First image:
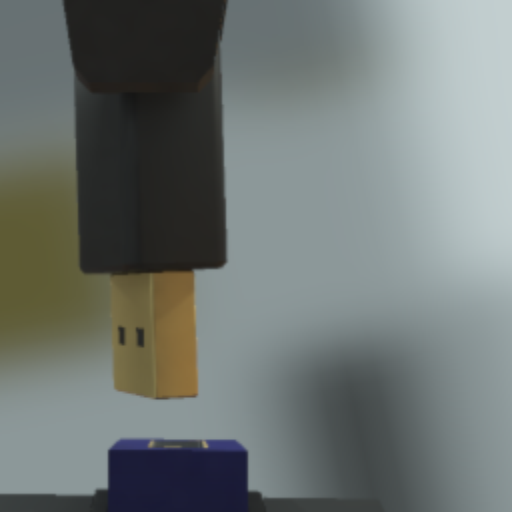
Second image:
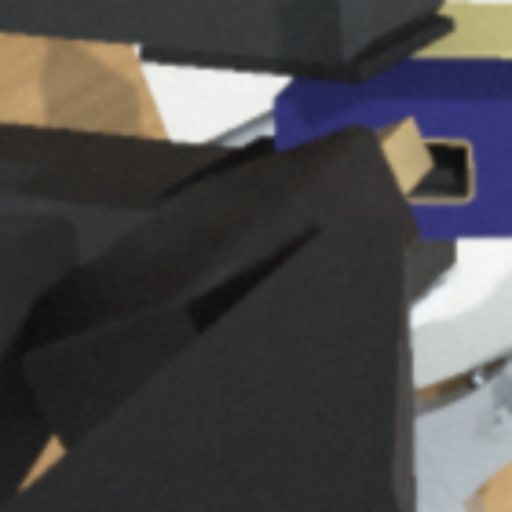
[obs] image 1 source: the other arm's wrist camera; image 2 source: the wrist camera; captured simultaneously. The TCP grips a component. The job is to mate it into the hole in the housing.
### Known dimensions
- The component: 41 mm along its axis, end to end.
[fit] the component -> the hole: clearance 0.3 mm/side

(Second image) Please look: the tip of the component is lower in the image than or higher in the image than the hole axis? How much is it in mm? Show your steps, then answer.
Tip at (358, 164), hole at (395, 170)
Gap along the axis ≈ 5.0 mm
Pushed straight in, it lands at (372, 144)
Its miss has a component of 26.4 px toward the top of the picture
Scale that way ≈ 11.12 px/mm
Offset = 26.4 / 11.12 = 2.4 mm
So: Higher, 2.4 mm
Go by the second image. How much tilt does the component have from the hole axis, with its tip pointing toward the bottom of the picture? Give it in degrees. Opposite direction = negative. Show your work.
Tip at (358, 164)
30 mm back along its center line: (201, 309)
If it were straight, that would be at (243, 325)
The difference has a component of 15.7 px toward the top of the picture
At about 14.34 px/mm, that's 15.7 / 14.34 = 1.1 mm
Its back end leans asin(1.1 / 30) = 2° that way, so its tip points toward the bottom of the picture
So: 2
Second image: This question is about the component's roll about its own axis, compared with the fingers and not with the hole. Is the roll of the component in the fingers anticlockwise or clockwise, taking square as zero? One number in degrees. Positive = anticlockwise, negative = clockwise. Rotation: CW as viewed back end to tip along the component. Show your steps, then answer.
Across its tip, its midline runs from (346, 139) to (369, 189)
Square in the fingers, that would run from (357, 138) to (359, 190)
So it's rolled about 22° anticlockwise
So: 22
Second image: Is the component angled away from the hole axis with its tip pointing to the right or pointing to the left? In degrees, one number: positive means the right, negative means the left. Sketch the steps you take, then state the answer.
Tip at (358, 164)
30 mm back along its center line: (201, 309)
If it were straight, that would be at (243, 325)
The difference has a component of 41.1 px to the left
At about 15.64 px/mm, that's 41.1 / 15.64 = 2.6 mm
Its back end leans asin(2.6 / 30) = 5° that way, so its tip points to the right
So: 5
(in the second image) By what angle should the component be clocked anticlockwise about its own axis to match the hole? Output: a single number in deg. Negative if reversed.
-22
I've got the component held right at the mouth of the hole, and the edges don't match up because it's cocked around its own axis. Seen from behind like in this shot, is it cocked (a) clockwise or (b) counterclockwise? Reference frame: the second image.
b
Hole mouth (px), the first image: (177, 444)
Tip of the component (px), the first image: (154, 393)
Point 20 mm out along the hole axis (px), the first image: (178, 244)
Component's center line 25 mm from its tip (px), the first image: (146, 139)
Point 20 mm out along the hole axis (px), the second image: (334, 265)
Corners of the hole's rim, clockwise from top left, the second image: (319, 142), (468, 143), (470, 198), (323, 197)
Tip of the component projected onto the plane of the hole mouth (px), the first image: (153, 444)
